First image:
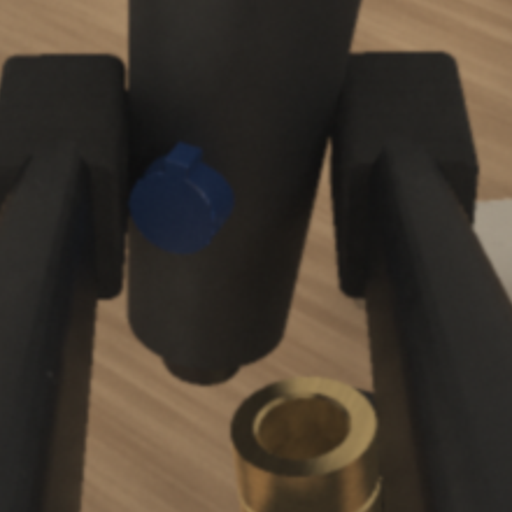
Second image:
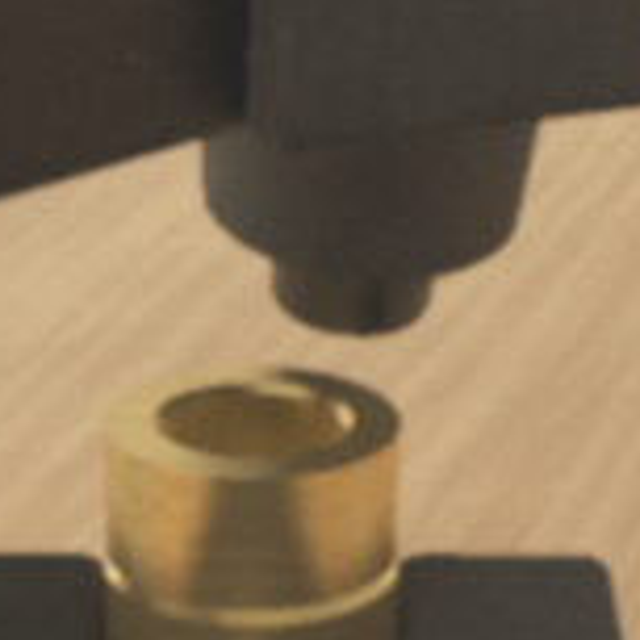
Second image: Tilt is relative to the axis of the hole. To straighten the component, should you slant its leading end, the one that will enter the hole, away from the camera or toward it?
toward
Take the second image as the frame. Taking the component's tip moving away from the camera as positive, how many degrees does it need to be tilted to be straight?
-11°
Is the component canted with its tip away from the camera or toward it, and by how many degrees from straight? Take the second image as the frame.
Tip away from the camera, 11°
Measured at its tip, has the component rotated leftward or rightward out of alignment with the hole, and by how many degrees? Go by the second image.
Leftward, 4°
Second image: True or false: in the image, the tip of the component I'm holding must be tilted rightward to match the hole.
True
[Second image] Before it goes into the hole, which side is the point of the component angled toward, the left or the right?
It's angled toward the left.
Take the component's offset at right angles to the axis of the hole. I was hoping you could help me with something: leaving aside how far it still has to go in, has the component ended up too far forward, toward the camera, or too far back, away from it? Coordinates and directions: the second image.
back
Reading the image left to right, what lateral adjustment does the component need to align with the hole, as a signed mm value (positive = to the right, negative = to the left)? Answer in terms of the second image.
-4 mm
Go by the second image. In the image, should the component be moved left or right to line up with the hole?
Left
